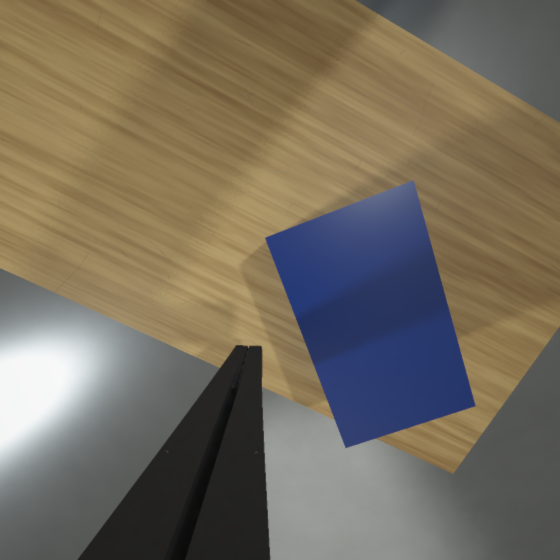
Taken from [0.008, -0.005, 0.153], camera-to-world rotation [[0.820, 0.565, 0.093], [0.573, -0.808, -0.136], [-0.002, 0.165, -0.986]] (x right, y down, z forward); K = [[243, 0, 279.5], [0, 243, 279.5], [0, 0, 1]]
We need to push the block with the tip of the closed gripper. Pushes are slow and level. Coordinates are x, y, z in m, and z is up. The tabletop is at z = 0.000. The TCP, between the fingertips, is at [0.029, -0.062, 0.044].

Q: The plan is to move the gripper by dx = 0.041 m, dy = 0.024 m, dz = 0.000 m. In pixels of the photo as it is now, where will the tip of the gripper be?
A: [346, 368]

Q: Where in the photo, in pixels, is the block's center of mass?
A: [357, 310]

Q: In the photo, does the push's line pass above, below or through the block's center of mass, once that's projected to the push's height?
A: Below it

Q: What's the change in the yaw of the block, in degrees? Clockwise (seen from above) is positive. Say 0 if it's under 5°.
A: -19

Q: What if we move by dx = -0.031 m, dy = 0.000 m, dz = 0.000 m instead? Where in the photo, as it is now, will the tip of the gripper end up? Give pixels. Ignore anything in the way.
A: [193, 325]

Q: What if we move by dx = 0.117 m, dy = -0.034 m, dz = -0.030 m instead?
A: [371, 470]
